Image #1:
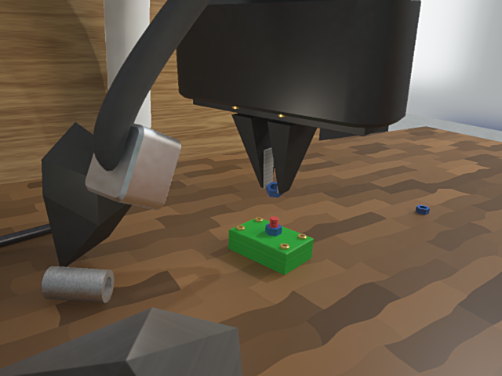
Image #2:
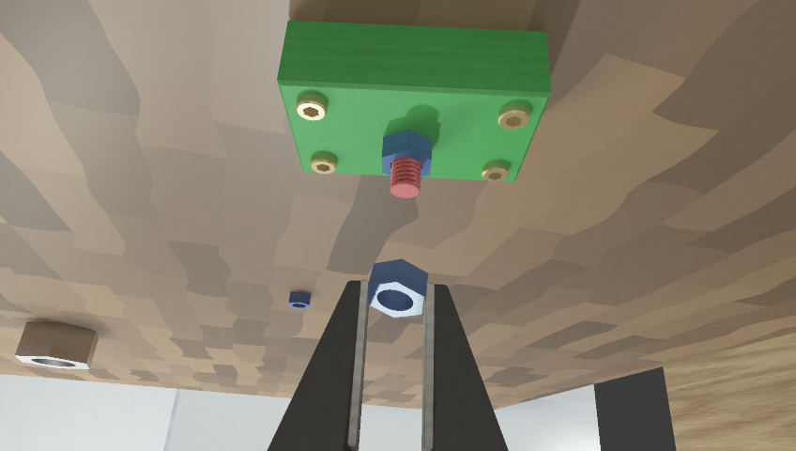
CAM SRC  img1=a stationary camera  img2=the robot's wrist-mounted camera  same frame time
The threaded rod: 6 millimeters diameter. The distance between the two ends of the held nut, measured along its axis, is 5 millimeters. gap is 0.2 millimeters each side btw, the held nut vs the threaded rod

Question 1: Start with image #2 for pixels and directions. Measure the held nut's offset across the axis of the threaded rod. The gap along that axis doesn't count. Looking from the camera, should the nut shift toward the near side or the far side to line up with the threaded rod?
Far side
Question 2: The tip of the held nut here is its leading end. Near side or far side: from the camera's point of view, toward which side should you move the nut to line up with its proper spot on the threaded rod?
Far side
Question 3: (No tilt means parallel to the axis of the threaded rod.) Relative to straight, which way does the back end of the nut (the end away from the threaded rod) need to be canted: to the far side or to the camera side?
Far side
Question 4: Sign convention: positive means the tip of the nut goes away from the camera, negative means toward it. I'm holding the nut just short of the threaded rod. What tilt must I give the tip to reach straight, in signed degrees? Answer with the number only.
-15
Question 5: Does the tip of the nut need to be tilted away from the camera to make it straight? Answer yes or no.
no
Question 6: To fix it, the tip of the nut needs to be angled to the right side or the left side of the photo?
It needs to be angled to the left side.
